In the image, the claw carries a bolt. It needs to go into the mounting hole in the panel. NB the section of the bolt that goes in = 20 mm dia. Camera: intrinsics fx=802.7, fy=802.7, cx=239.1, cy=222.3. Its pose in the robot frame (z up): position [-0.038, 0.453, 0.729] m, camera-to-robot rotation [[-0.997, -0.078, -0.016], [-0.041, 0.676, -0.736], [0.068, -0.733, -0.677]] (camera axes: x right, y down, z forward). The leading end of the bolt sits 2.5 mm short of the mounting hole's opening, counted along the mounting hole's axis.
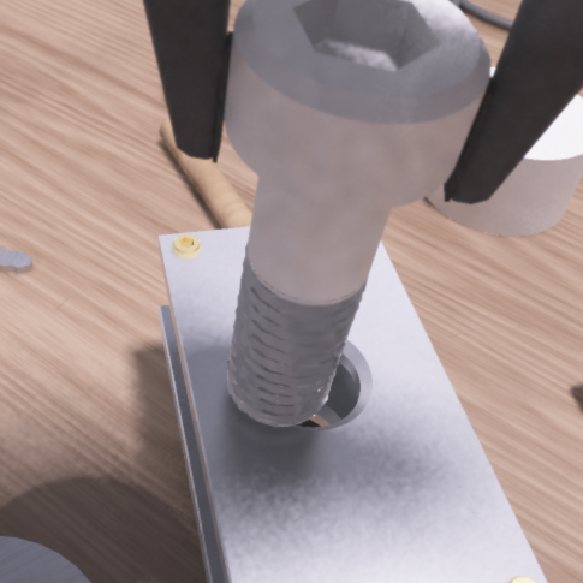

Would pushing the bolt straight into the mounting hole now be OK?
Not yet. Tilt the bolt's tail end 3 deg left and 4 deg away from the camera, pivoting on its leading end. Move the bolt 6 mm right and 5 mm away from the camera. Then guide it straight in.
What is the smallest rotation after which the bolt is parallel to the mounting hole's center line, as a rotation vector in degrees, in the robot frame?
[4, 2, 0]
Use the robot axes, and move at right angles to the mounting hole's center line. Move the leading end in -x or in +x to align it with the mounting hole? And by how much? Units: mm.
-x, 6 mm
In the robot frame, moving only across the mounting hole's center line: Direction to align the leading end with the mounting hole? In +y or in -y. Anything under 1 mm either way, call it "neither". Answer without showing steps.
-y
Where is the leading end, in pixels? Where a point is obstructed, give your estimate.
(277, 381)
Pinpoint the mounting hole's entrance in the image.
(308, 374)
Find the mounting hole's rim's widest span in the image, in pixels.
109 px
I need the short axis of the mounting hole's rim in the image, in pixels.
86 px
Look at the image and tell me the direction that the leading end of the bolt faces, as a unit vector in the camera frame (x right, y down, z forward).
[-0.10, 0.68, 0.73]
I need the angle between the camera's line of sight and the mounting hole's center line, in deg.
38 deg
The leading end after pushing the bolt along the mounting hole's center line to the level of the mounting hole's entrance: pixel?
(275, 389)
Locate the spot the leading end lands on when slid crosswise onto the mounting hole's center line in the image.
(310, 366)
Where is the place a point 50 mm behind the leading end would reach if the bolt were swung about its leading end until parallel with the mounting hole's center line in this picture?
(311, 177)
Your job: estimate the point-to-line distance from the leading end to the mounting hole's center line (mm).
8 mm
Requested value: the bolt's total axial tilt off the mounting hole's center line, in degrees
5 deg
